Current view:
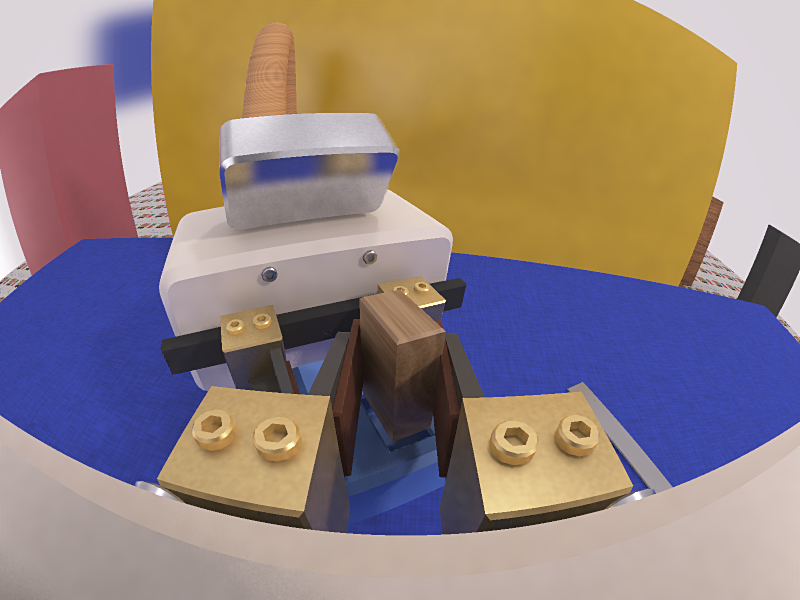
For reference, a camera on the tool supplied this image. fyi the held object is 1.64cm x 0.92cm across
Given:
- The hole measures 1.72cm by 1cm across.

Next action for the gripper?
It's lined up and straight, so push it straight in.
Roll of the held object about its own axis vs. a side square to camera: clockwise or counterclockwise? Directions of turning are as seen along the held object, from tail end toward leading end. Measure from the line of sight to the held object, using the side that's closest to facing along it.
Counterclockwise
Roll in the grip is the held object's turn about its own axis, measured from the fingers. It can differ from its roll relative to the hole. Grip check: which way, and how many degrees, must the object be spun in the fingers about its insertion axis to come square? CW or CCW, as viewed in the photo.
CW 27°
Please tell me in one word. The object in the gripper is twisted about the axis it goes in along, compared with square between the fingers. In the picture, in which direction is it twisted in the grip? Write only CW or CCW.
CCW
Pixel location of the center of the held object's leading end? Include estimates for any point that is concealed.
(394, 410)
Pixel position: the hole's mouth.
(393, 415)
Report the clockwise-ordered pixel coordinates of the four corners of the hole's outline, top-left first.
(359, 397), (396, 386), (431, 433), (390, 449)
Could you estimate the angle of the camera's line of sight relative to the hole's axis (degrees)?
41
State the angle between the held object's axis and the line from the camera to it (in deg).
42
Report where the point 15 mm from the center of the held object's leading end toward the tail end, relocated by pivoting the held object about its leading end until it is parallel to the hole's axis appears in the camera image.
(396, 360)
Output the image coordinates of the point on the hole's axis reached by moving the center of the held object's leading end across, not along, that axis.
(393, 410)
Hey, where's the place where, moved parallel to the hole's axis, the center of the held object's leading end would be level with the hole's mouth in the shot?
(394, 415)
